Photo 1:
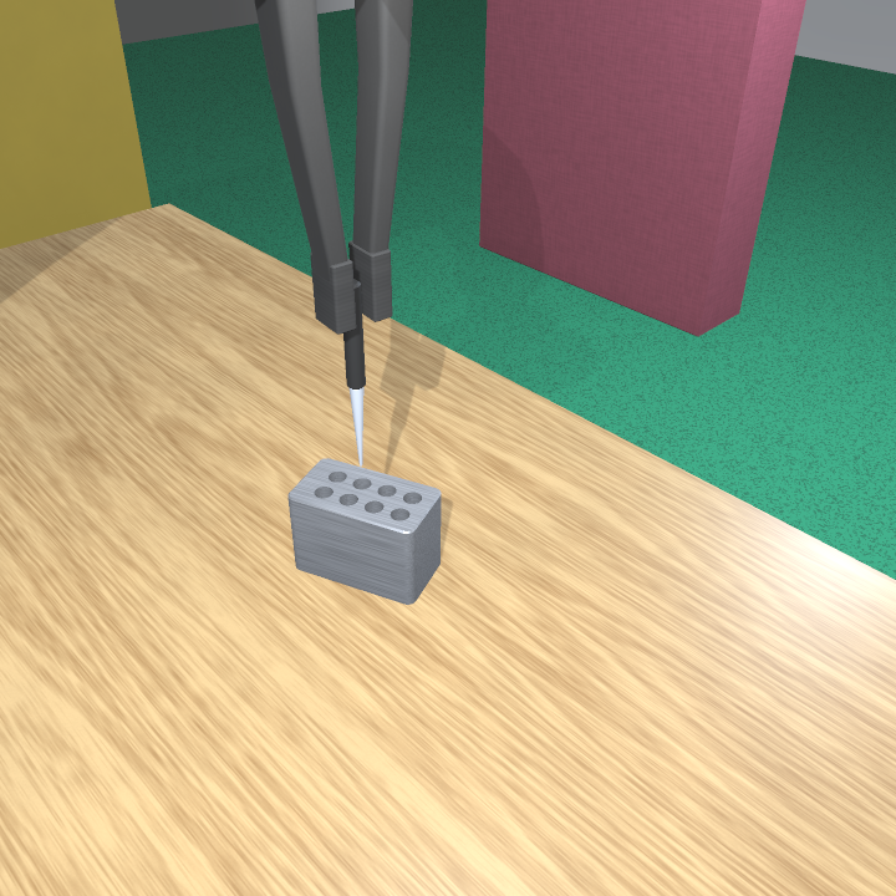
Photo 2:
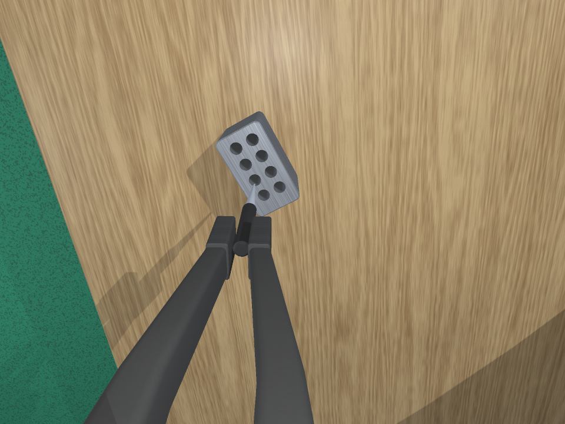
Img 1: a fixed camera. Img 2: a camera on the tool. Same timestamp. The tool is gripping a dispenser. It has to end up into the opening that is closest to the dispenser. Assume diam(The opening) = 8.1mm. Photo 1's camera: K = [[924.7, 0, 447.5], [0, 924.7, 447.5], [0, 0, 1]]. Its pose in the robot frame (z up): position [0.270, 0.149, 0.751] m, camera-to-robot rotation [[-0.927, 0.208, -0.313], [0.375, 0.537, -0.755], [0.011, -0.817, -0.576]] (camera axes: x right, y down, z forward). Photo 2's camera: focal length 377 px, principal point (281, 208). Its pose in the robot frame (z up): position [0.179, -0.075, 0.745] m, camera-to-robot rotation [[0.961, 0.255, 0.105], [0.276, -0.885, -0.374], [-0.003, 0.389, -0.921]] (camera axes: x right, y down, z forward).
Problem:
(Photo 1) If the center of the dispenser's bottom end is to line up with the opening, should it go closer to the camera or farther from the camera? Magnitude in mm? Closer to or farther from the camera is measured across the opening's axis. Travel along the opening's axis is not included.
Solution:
Farther, 0.6 mm

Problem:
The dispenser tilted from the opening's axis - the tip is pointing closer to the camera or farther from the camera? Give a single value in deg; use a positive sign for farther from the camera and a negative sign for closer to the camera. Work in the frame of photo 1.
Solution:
0
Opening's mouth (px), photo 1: (362, 483)
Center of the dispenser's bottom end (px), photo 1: (361, 465)
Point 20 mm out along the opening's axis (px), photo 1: (360, 445)
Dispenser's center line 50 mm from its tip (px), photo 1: (354, 362)
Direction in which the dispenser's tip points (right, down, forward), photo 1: [-0.01, 0.82, 0.58]
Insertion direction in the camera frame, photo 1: [-0.01, 0.82, 0.58]
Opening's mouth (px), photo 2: (254, 180)
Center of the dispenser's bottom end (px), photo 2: (254, 184)
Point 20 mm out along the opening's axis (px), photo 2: (252, 190)
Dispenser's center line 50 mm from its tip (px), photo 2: (247, 217)
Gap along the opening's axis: 10.3 mm
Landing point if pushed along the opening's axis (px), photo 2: (255, 179)
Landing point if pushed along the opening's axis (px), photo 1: (362, 484)
